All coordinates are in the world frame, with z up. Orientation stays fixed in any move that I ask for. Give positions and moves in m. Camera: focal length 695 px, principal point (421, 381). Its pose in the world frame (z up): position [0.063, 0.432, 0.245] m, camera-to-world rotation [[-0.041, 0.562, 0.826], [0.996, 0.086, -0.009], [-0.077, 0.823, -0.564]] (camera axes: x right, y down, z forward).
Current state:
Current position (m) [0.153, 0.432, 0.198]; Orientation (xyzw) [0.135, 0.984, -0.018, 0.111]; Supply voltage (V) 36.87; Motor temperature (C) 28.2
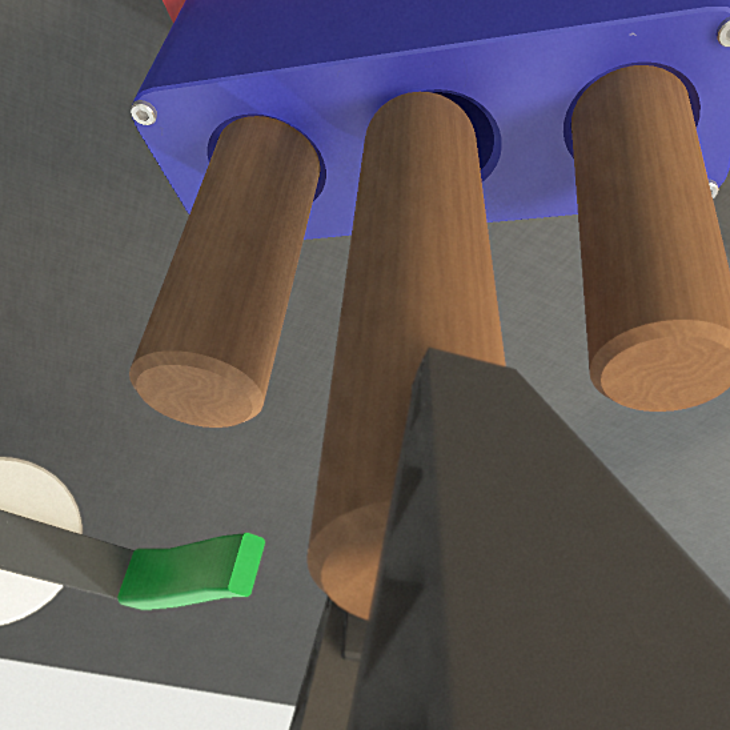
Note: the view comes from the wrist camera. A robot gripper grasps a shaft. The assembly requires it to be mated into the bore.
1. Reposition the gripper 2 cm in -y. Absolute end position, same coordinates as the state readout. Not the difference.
[0.153, 0.412, 0.198]
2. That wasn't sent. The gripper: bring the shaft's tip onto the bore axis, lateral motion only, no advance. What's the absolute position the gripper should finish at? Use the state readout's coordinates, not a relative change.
[0.156, 0.437, 0.198]
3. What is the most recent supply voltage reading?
36.87 V
